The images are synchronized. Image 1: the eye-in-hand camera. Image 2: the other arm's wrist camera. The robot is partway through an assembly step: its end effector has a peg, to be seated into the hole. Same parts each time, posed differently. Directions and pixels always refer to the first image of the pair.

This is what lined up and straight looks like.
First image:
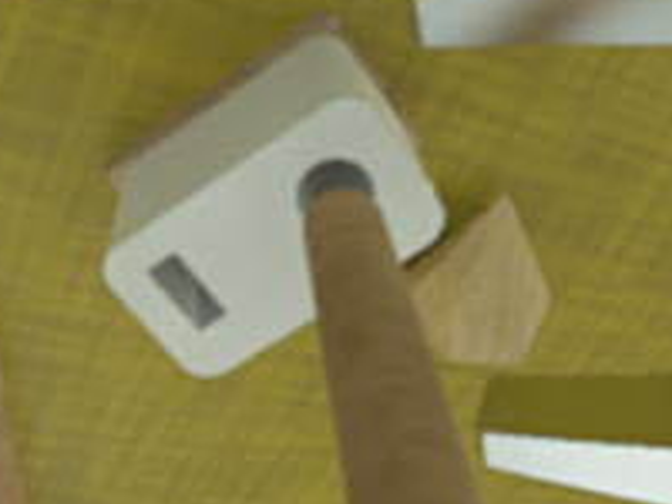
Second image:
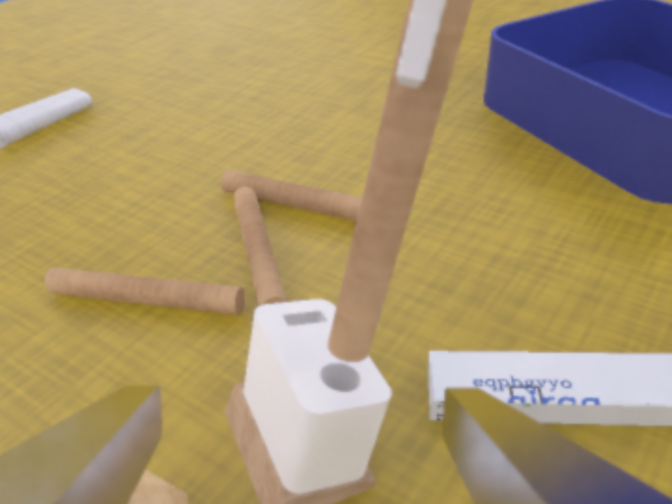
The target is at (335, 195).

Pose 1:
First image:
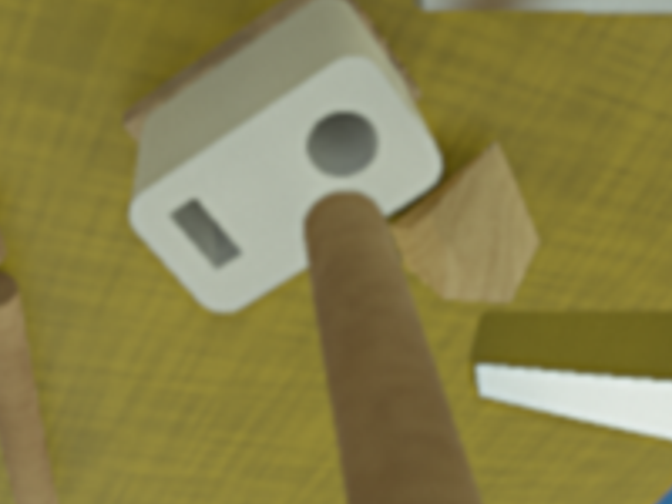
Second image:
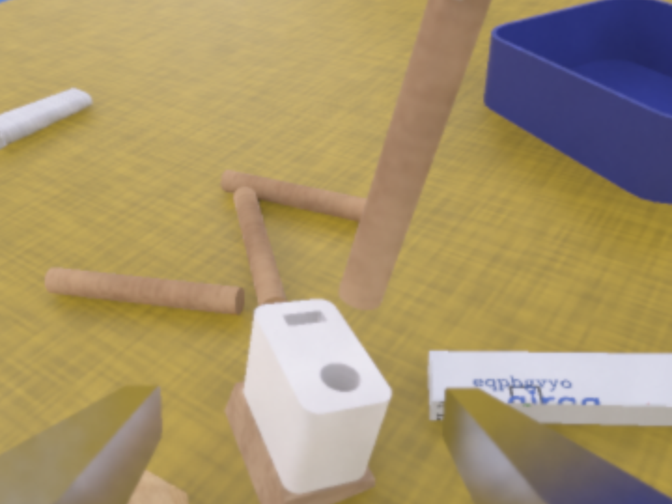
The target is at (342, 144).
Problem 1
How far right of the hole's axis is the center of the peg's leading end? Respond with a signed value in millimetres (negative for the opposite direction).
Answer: -2.9
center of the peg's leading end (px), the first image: (343, 227)
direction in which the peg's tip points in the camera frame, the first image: [-0.05, -0.30, 0.95]

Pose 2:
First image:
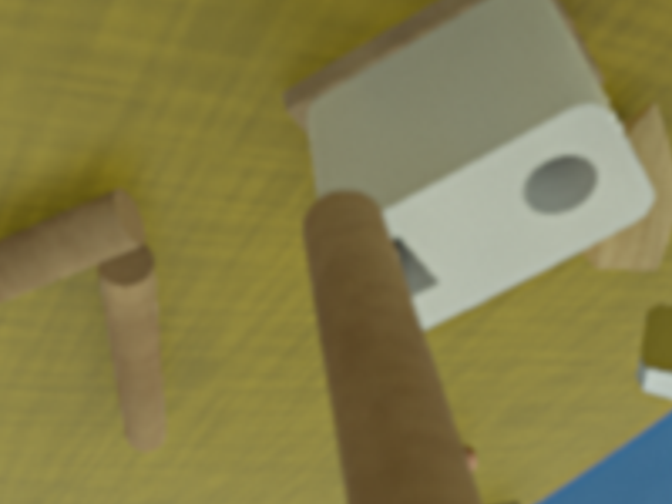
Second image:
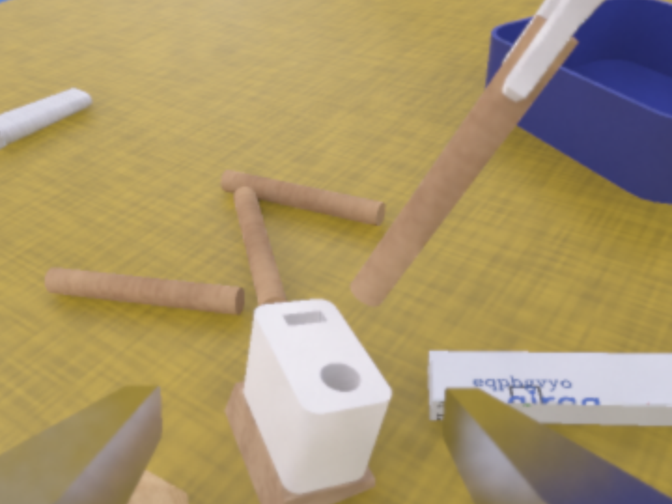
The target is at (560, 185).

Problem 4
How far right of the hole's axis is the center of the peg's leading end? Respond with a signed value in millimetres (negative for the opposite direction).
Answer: -29.1

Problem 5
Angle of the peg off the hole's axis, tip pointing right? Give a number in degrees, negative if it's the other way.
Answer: -5

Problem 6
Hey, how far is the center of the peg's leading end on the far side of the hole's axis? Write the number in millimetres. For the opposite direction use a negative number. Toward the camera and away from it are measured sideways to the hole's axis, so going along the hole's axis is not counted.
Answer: -10.9
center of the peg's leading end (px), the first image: (343, 227)
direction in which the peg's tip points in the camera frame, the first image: [-0.05, -0.30, 0.95]

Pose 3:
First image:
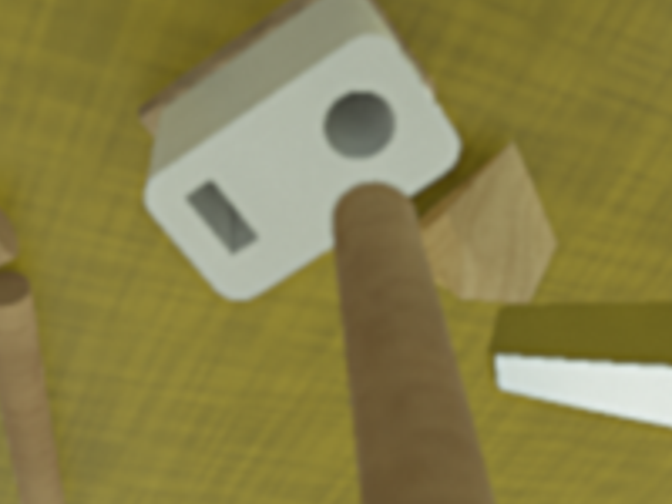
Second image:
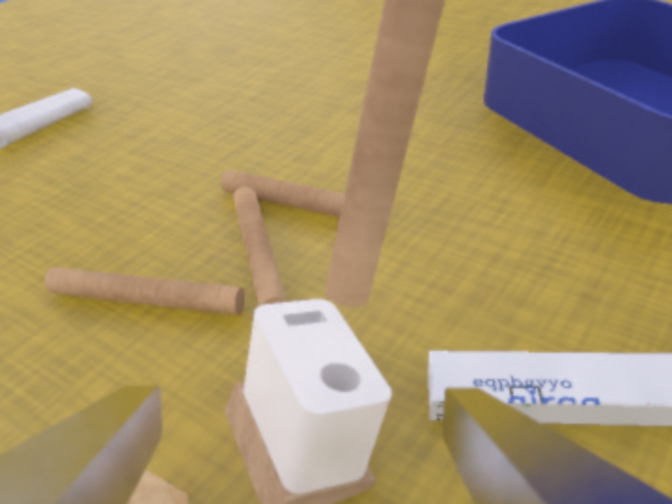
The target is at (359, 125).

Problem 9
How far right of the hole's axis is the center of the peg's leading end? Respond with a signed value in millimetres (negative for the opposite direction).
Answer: -2.5

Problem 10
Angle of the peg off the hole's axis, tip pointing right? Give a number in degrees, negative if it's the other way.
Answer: +3

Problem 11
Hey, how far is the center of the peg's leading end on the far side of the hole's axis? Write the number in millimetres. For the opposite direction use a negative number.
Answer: +3.0
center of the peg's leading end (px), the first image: (372, 219)
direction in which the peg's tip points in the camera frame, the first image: [0.00, -0.32, 0.95]

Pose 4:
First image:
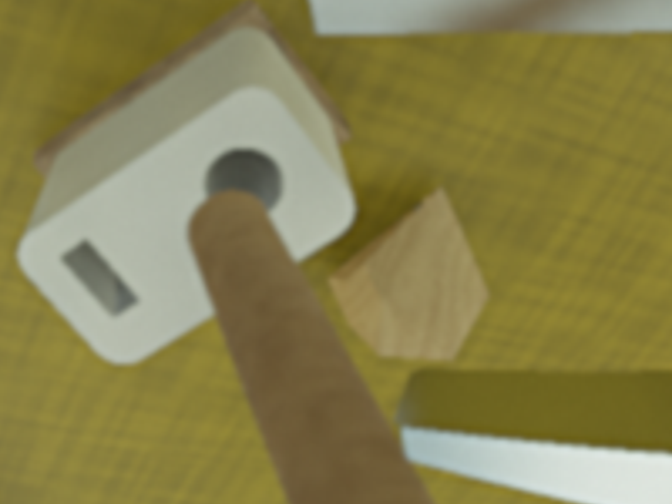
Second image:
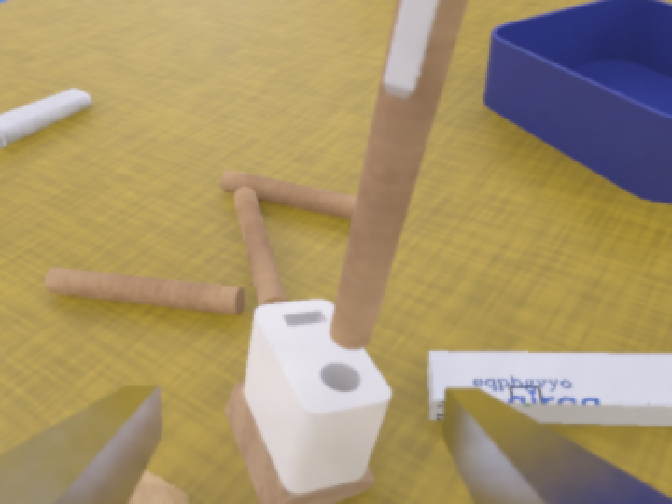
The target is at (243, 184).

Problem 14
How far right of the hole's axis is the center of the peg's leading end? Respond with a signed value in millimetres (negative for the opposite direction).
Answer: -2.2

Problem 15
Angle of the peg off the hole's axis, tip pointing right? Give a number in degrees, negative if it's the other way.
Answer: -11

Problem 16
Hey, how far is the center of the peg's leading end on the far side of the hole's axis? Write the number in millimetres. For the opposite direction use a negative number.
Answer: +0.4
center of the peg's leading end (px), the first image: (228, 229)
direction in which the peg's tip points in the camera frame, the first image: [-0.24, -0.31, 0.92]
